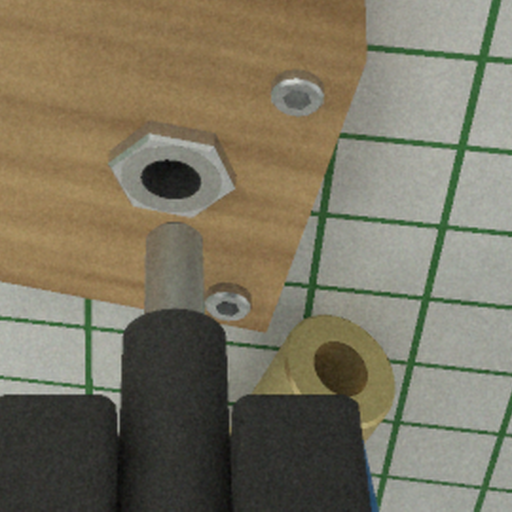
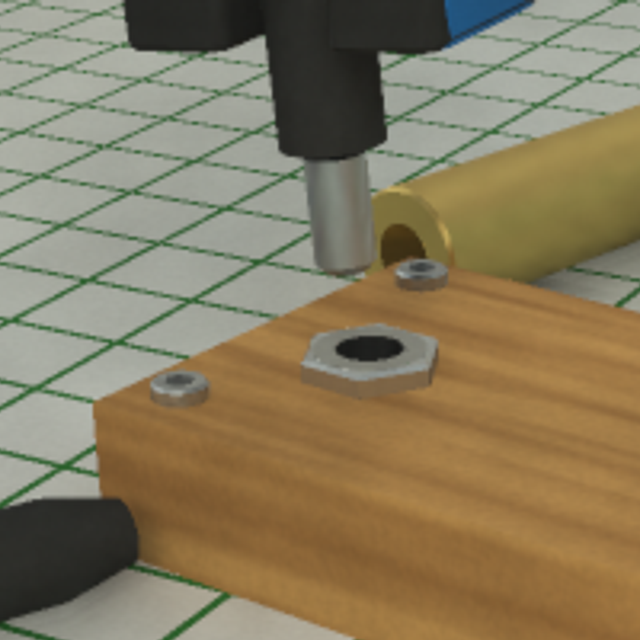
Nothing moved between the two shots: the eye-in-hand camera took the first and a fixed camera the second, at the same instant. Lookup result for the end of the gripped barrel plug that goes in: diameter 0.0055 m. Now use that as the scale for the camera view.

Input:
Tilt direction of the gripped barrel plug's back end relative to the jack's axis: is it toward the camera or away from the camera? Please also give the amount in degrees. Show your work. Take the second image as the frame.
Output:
If it were straight, the gripped barrel plug would be seen about 70° from end-on
It's seen about 74° from end-on
Its back end leans 74 - 70 = 4° away from the camera, so its tip points toward the camera
So: 4° away
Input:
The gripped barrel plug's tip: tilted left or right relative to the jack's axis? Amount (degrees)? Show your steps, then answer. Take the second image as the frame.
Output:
Tip at (347,269)
20 mm back along its center line: (321,35)
If it were straight, that would be at (340,37)
The difference has a component of 19.9 px left
At about 12.01 px/mm, that's 19.9 / 12.01 = 1.7 mm
Its back end leans asin(1.7 / 20) = 5° that way, so its tip points right
So: 5° right
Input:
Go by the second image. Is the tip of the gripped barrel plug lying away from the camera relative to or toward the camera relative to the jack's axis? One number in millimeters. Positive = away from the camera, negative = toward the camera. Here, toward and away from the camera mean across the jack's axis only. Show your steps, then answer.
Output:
The second image: tip at (347,269), jack at (369,348)
The first image: tip at (174,233), jack at (171,179)
Let g be the gap along the axis, d the offset away from the second image's camera, and s the offset to the right in the second image
s ≈ -1.8 mm
In the second image it looks 6.8 mm out along the axis: 0.93 g + 0.37 d = 6.8
In the first image it looks 1.0 mm across the axis (right is positive): 0.56 d - 0.83 s = 1.0
Solving: g = 7.7 mm, d = -0.9 mm
So: -0.9
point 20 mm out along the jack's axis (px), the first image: (148,360)
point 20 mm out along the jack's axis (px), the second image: (364,126)
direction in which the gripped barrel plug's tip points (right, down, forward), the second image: [0.10, 0.87, 0.47]
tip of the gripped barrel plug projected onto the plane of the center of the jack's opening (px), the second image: (349,353)
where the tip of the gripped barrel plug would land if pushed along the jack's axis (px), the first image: (182,169)
